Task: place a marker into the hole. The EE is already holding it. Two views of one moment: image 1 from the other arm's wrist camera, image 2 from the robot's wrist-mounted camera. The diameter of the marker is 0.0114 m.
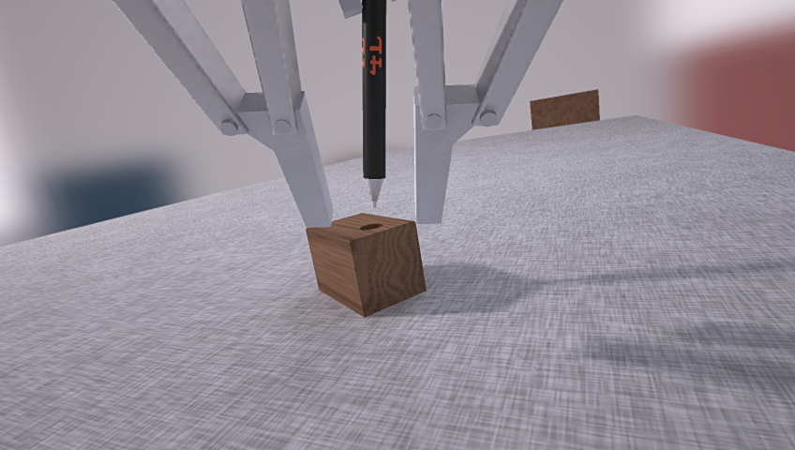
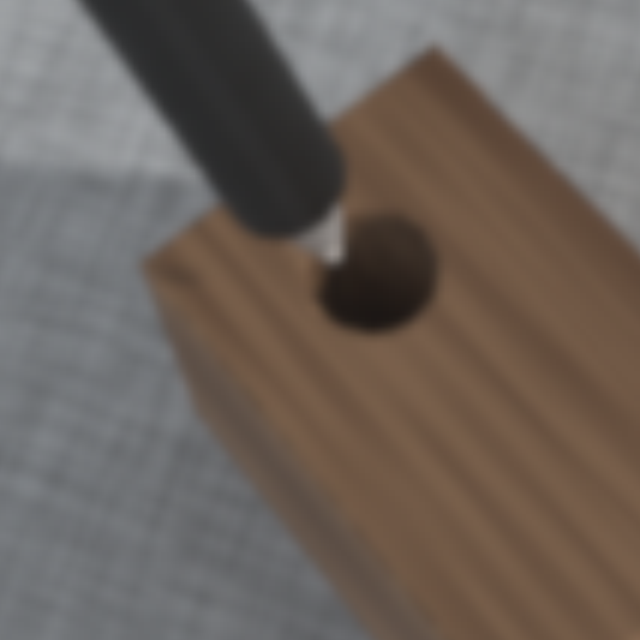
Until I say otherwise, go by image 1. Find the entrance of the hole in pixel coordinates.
(371, 226)
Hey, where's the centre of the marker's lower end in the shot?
(374, 208)
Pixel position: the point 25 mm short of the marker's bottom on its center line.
(374, 158)
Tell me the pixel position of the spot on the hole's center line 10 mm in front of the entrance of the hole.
(368, 207)
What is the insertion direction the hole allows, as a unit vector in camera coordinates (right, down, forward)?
[0.16, 0.96, 0.22]
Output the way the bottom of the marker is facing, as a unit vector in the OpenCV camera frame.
[-0.01, 0.97, 0.22]
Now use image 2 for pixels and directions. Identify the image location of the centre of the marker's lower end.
(334, 255)
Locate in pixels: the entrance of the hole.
(371, 270)
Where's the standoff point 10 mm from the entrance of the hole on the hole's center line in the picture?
(361, 222)
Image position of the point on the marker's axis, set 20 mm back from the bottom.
(269, 157)
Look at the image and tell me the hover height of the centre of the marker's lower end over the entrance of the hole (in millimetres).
8.7
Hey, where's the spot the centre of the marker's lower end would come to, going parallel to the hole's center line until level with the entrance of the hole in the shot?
(344, 295)
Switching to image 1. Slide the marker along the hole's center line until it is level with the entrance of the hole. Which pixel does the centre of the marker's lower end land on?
(377, 224)
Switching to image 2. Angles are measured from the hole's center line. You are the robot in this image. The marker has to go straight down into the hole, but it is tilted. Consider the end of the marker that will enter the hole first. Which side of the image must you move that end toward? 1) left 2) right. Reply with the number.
1
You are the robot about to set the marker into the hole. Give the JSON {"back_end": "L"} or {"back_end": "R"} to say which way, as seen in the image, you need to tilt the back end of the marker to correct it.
{"back_end": "R"}
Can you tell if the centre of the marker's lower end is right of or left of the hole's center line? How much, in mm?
3.1 mm left
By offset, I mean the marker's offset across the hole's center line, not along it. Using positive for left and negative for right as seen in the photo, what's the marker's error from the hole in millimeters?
+3.1 mm
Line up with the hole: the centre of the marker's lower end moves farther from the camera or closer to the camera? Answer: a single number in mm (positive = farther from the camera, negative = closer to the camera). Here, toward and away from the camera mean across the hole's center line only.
2.0
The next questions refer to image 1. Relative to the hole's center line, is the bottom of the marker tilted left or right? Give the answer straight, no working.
left
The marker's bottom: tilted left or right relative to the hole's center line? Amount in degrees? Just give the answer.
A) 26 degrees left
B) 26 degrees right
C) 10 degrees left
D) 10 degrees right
C
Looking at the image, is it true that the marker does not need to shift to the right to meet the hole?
Yes
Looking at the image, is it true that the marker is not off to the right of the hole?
No
